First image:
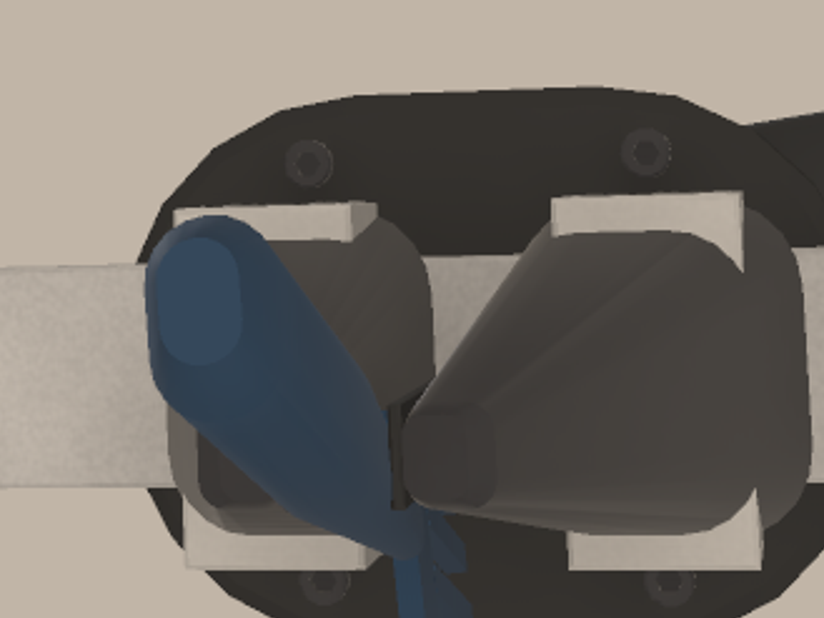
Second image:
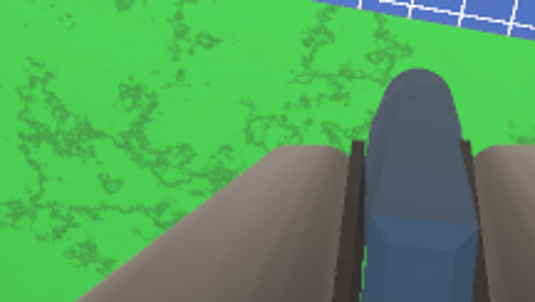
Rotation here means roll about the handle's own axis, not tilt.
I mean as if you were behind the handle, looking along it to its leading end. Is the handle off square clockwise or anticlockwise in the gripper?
Clockwise
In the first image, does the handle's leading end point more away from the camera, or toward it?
Toward
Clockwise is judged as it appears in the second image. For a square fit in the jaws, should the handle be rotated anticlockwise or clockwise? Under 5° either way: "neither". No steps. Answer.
Anticlockwise
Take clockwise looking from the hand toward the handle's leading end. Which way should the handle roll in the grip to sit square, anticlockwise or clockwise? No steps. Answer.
Anticlockwise
